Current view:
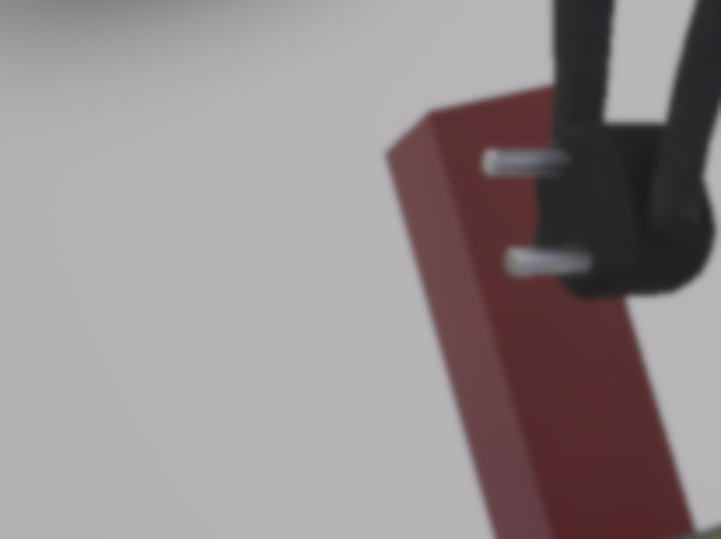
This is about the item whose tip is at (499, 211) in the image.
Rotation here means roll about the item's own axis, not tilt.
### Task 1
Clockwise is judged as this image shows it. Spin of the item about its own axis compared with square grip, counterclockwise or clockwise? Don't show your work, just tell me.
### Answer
counterclockwise

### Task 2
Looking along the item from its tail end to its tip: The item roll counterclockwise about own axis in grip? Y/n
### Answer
no

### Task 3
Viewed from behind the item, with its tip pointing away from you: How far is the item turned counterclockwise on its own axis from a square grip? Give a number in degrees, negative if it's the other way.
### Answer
-13

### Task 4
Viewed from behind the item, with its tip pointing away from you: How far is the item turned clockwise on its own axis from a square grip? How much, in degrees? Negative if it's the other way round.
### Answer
13
